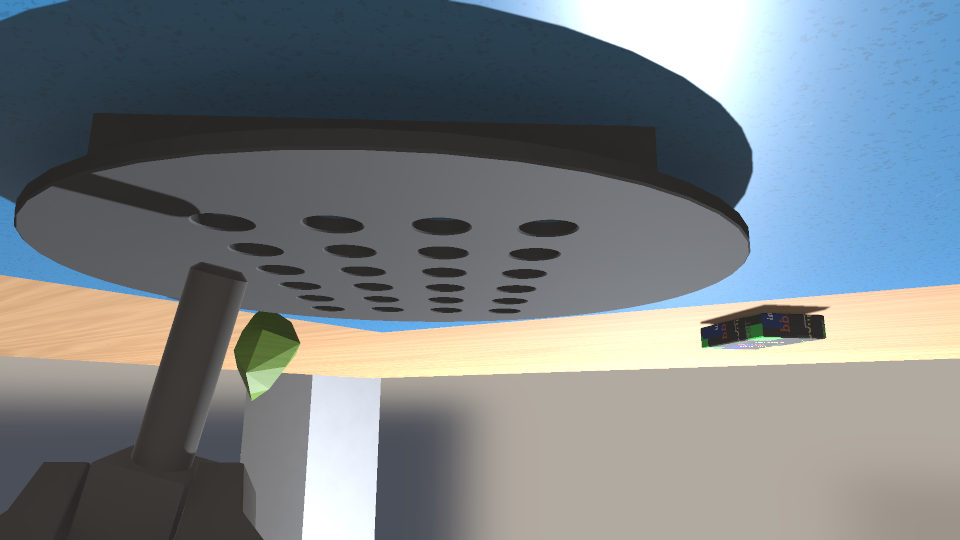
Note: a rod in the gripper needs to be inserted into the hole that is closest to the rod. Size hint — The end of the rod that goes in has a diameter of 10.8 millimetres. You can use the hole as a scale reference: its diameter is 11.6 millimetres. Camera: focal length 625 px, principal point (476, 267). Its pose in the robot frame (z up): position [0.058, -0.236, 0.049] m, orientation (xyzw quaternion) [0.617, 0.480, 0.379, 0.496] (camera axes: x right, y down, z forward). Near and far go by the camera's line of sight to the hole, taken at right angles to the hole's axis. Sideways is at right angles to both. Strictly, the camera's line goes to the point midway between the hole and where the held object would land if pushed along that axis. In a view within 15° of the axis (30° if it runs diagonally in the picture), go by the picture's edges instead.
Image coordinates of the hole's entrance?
(222, 222)
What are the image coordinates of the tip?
(221, 267)
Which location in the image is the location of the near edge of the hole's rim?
(223, 214)
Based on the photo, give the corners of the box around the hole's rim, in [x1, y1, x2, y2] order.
[190, 213, 254, 231]
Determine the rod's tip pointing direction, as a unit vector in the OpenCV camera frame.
[0.27, -0.96, 0.07]
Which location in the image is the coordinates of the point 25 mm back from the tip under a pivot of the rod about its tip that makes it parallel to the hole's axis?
(208, 399)
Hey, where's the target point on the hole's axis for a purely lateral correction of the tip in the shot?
(218, 265)
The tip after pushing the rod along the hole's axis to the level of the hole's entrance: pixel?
(225, 225)
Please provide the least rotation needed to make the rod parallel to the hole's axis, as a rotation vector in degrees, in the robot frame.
[-17, -5, 0]
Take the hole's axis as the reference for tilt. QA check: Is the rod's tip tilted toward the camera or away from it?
The tip is tilted 14.0° toward the camera.
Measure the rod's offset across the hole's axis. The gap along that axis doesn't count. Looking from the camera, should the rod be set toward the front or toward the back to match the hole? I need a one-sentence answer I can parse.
It should be set toward the front.
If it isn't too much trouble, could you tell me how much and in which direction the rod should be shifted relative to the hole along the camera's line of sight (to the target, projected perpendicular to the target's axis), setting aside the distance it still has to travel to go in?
1 mm toward the camera
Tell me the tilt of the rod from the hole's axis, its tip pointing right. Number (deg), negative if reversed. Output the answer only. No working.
10.5
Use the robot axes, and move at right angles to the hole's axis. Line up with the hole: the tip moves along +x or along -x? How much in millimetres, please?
1 mm -x
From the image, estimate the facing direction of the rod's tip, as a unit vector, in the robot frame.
[-0.08, 0.29, -0.95]
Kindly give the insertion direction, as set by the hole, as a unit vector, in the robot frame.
[0.00, 0.00, -1.00]
